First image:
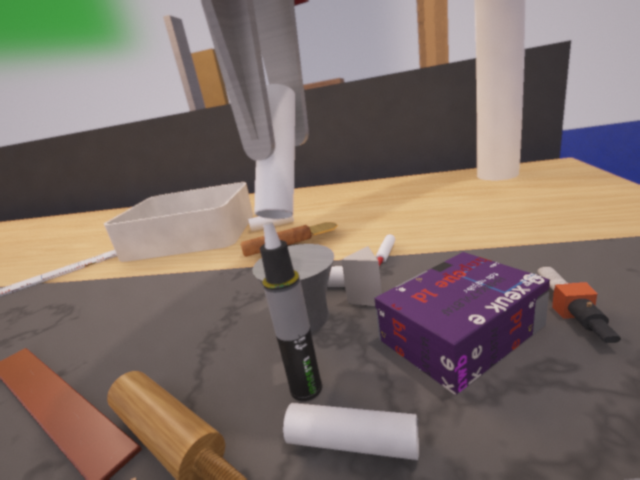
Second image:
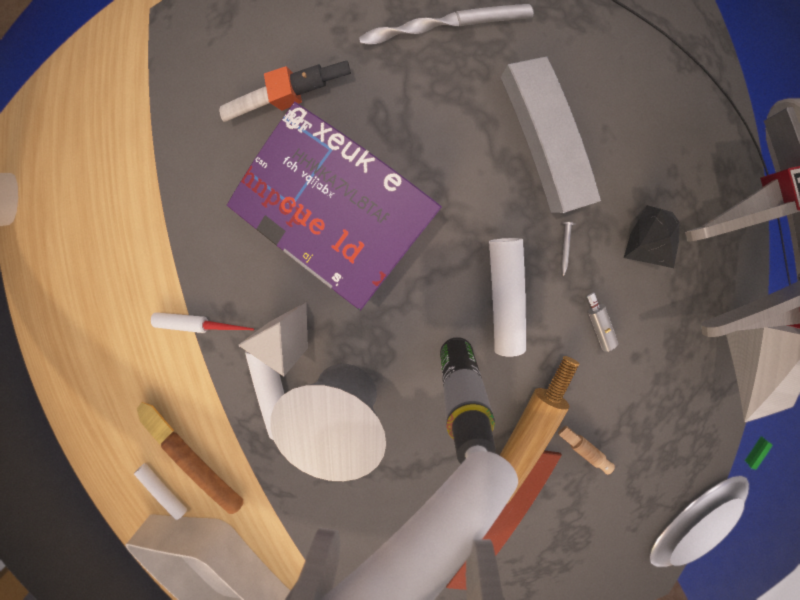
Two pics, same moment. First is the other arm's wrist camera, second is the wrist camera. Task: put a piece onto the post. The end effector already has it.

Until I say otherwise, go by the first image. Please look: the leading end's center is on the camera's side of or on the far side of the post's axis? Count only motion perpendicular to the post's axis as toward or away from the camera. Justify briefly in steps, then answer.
The first image: leading end at (274, 214), post at (268, 223)
The second image: leading end at (491, 474), post at (480, 476)
Let g be the gap along the axis, d the offset away from the first image's camera, and s the offset to the right in the first image
s ≈ 3.2 mm
In the first image it looks 3.0 mm out along the axis: 0.95 g + 0.3 d = 3.0
In the second image it looks 2.9 mm across the axis (right is positive): -0.95 d - 0.31 s = 2.9
Solving: g = 4.5 mm, d = -4.1 mm
Answer: Camera's side

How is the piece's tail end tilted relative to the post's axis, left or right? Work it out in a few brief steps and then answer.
Leading end at (274, 214)
50 mm back along its center line: (277, 103)
If it were straight, that would be at (244, 81)
The difference has a component of 30.4 px right
At about 2.54 px/mm, that's 30.4 / 2.54 = 12.0 mm
Its tail end leans asin(12.0 / 50) = 14° that way, so its leading end points left
Answer: Right

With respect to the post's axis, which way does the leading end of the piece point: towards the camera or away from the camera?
Towards

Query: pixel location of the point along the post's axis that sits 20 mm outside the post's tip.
(257, 176)

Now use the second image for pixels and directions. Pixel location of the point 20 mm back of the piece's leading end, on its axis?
(450, 525)

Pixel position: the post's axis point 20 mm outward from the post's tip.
(489, 530)

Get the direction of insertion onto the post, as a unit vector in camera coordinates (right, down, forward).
[0.07, -0.24, 0.97]

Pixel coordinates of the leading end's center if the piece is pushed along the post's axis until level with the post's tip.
(488, 463)

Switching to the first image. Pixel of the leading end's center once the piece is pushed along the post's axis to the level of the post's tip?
(276, 224)
